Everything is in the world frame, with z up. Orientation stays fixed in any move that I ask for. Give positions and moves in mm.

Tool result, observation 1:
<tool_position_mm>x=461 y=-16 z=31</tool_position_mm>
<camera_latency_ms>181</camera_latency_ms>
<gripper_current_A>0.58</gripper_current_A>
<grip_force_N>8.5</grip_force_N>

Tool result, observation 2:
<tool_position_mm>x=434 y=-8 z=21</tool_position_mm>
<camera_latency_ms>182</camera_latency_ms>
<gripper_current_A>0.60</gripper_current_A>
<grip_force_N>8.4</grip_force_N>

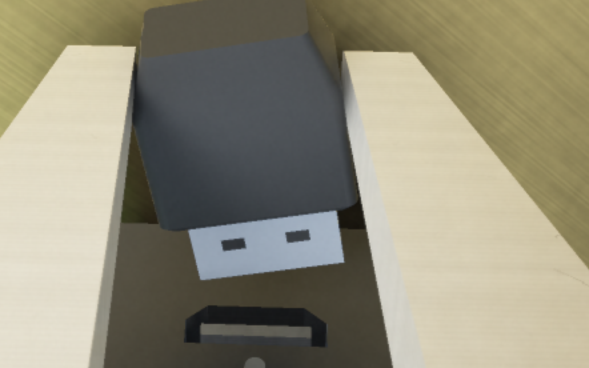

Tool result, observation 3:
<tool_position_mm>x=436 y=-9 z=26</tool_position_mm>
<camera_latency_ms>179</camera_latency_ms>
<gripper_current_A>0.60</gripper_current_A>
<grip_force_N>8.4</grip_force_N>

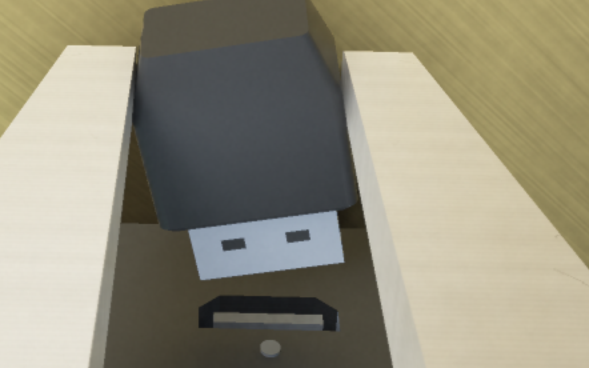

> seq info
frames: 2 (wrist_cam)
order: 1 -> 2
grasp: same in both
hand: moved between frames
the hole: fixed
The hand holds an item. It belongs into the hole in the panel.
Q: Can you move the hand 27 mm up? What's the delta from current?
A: x=0 y=0 z=27

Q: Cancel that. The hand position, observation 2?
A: x=434 y=-8 z=21
